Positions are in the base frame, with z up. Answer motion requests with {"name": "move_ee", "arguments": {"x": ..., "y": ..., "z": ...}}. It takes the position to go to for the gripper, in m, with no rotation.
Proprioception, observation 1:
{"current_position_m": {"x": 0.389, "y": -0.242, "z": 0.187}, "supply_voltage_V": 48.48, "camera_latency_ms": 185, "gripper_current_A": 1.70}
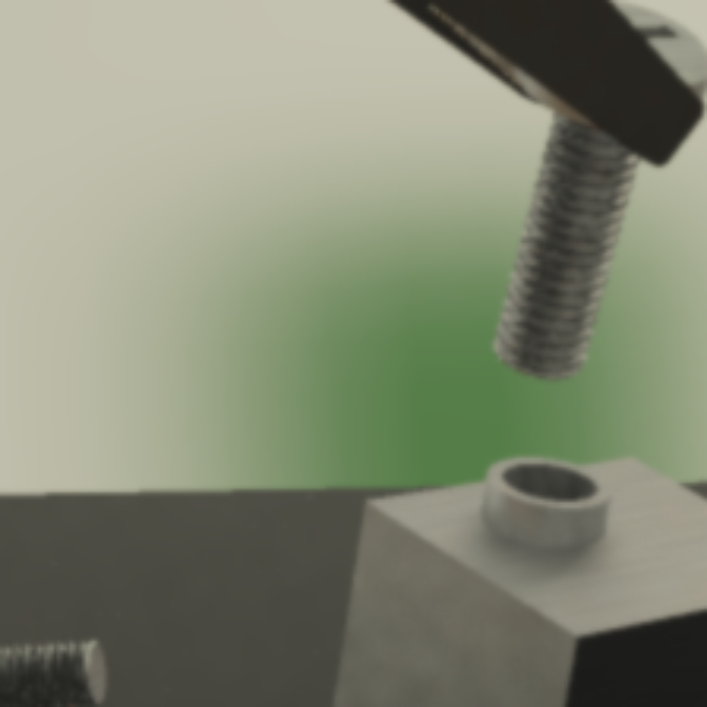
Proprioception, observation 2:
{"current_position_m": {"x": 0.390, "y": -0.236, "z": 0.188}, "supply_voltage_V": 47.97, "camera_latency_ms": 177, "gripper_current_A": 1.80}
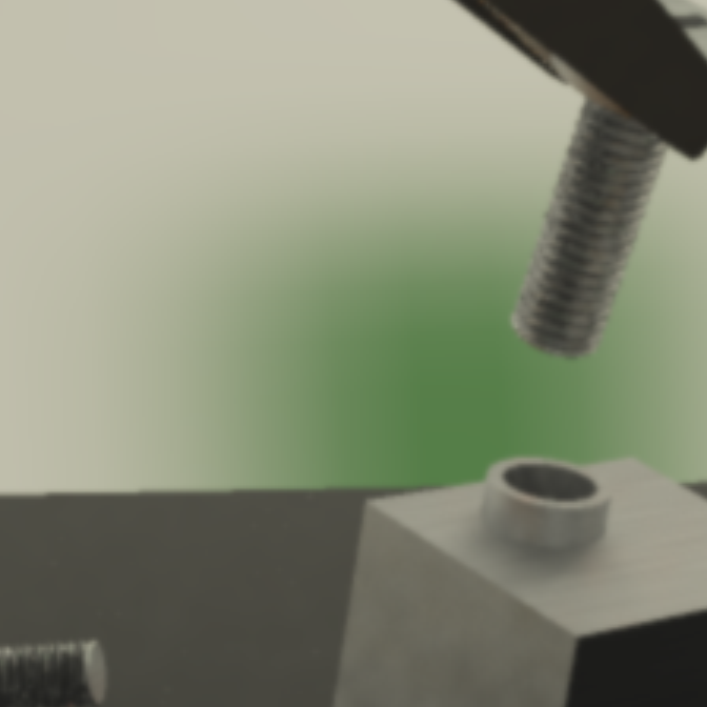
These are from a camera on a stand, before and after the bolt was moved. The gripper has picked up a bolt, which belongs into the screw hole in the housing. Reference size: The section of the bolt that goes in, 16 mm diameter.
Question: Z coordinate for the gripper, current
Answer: 0.188 m

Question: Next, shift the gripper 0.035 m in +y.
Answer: {"name": "move_ee", "arguments": {"x": 0.390, "y": -0.201, "z": 0.188}}
